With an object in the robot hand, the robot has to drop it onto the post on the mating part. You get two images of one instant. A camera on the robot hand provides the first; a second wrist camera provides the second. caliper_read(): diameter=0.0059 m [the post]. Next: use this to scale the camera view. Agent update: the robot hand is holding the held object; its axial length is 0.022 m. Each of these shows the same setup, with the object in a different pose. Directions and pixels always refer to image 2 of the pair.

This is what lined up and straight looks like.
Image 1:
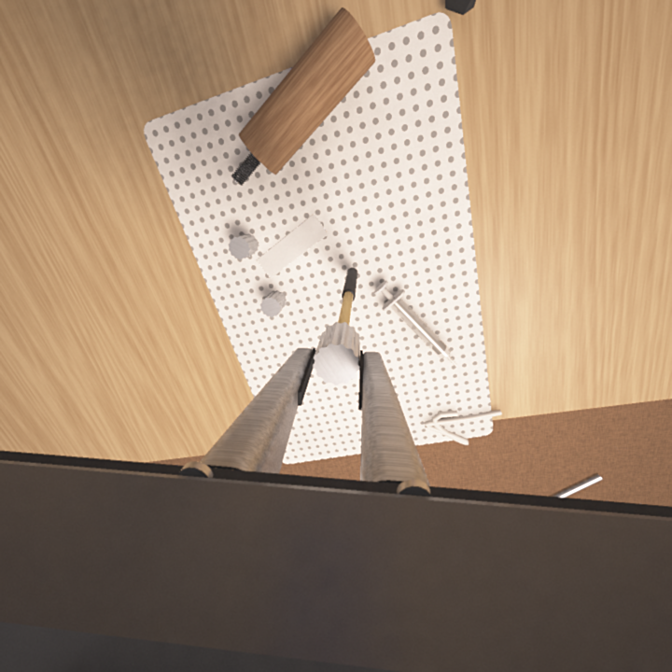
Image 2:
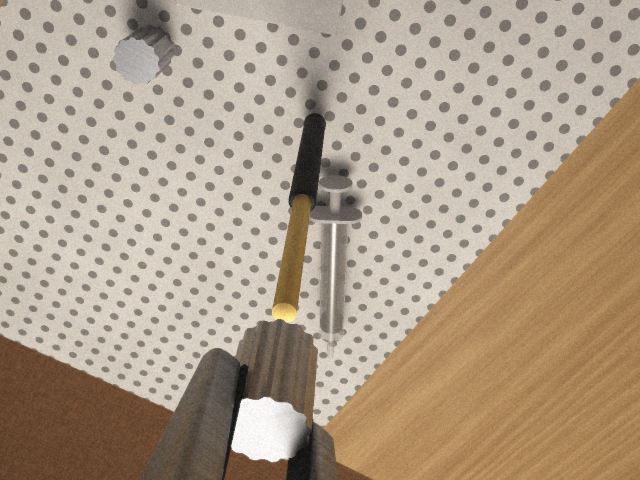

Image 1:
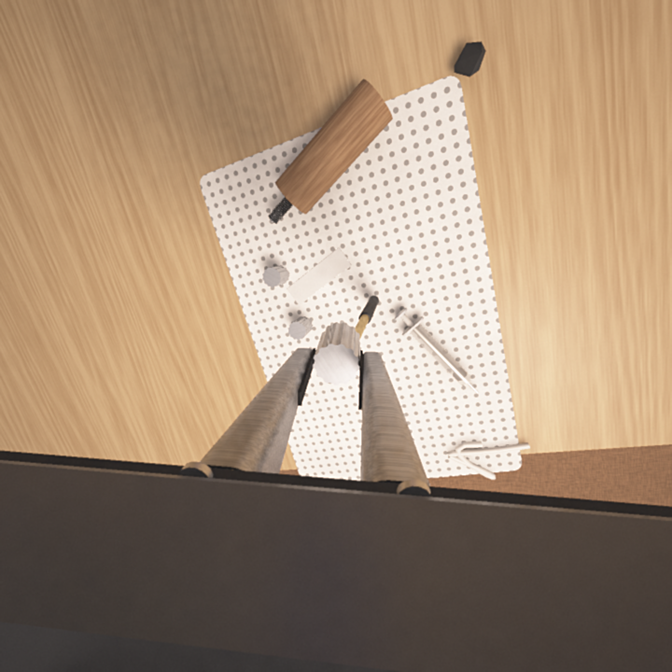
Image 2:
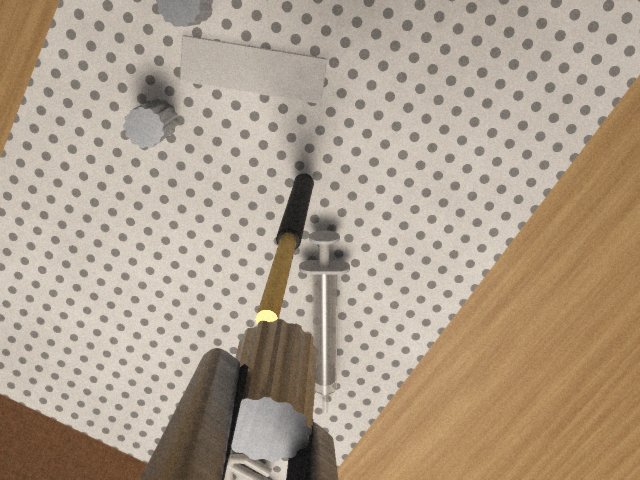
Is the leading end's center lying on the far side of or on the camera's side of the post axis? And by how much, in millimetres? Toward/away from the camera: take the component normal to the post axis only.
8.8 mm to the camera's side

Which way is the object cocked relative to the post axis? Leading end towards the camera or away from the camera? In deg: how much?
9 degrees towards

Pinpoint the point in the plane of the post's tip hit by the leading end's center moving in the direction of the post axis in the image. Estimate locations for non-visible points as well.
(290, 294)

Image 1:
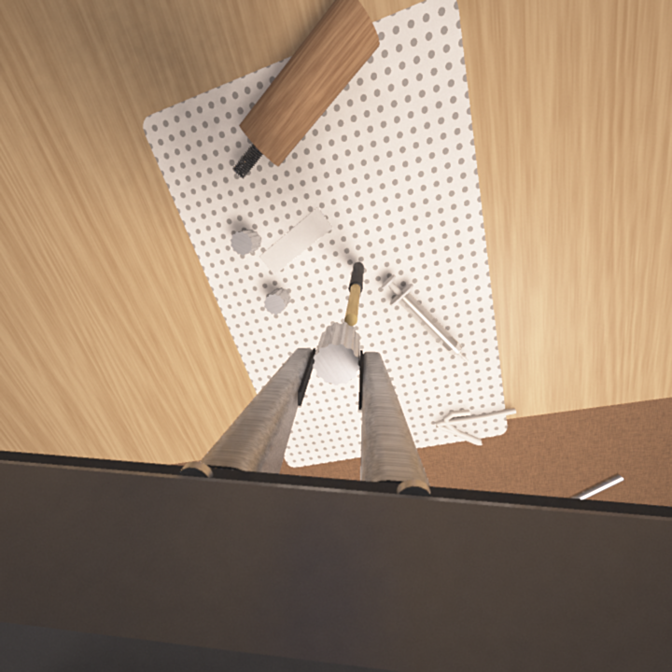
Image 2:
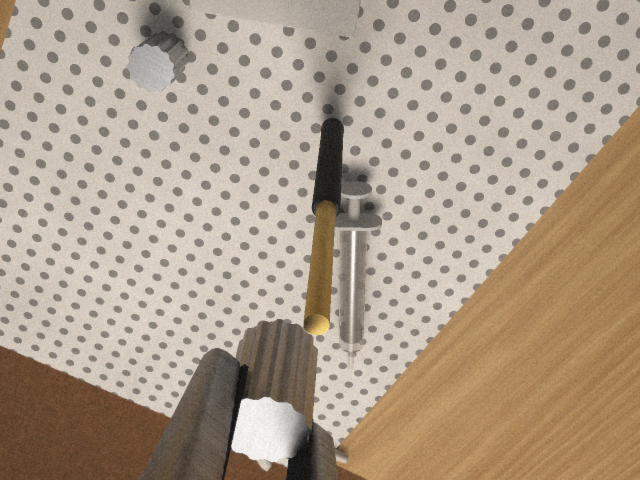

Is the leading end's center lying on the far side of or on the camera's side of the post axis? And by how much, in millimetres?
2.9 mm to the far side

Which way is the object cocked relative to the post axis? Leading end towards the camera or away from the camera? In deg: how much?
1 degree towards

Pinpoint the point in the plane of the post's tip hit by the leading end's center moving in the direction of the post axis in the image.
(281, 330)
